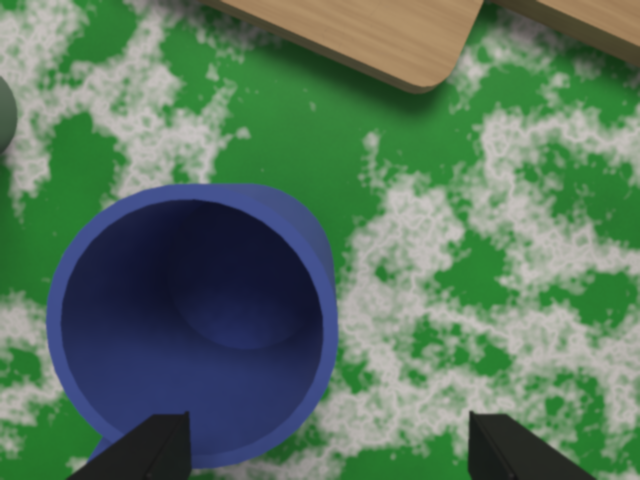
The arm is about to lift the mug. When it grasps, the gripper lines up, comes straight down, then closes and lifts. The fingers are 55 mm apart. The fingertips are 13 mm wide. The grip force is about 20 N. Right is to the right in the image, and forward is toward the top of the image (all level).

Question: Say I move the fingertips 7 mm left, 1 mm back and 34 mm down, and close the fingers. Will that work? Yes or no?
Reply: Yes
